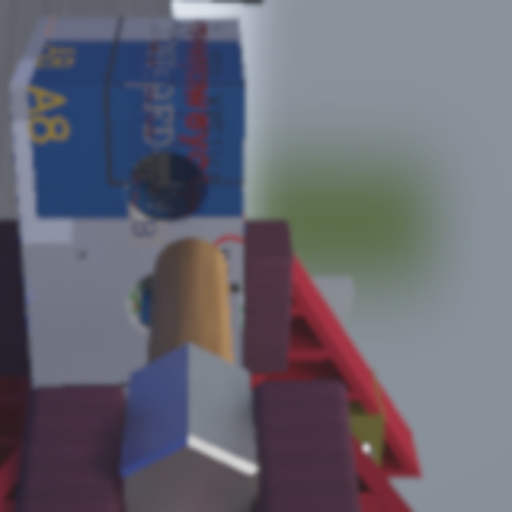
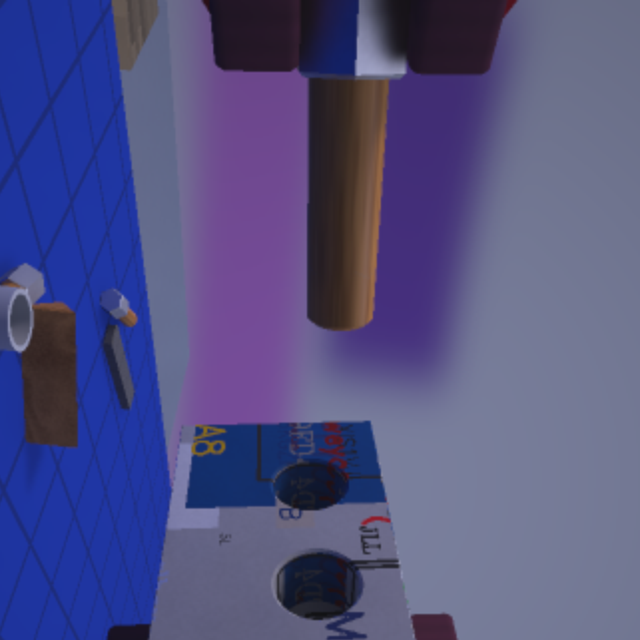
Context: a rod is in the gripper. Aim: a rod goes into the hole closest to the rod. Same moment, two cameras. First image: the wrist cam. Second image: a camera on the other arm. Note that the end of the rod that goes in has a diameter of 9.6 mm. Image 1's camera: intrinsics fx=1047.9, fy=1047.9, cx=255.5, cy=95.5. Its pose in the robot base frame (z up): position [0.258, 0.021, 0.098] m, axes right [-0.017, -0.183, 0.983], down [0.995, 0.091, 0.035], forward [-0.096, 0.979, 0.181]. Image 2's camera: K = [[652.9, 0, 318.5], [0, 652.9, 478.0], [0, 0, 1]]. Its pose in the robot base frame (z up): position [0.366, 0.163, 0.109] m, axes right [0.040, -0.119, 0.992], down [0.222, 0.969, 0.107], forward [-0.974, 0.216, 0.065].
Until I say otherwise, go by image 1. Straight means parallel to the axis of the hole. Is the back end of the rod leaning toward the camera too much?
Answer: Yes
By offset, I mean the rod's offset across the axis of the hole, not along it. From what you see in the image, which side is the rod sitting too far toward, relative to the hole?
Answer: The right
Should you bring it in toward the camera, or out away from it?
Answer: Out away from it
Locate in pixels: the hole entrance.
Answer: [165, 189]
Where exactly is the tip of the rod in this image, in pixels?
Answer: [190, 268]
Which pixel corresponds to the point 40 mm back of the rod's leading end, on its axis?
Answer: [189, 456]
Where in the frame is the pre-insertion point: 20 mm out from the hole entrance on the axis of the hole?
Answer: [160, 256]
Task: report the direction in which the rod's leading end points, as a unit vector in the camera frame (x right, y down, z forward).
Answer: [-0.06, -0.30, 0.95]
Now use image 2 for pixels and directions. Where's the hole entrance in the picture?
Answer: [309, 483]
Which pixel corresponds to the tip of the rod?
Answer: [339, 320]
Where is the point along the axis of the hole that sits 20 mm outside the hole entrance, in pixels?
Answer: [310, 384]
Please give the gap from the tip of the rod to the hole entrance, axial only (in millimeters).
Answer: 29 mm
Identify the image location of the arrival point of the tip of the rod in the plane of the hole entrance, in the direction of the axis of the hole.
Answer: [333, 469]
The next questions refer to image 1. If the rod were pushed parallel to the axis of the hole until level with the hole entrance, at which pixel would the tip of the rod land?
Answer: [192, 169]
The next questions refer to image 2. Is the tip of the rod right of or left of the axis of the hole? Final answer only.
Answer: right
